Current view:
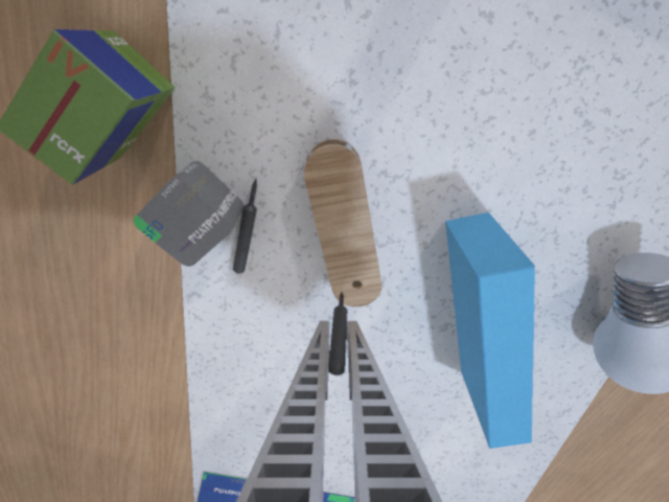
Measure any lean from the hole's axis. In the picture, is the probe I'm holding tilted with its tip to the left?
No
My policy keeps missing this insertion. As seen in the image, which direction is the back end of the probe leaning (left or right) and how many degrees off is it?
Left, 3 degrees
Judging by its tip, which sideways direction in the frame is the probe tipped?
Right
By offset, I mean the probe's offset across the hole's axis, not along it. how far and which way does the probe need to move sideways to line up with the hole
8 mm right
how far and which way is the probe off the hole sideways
8 mm left
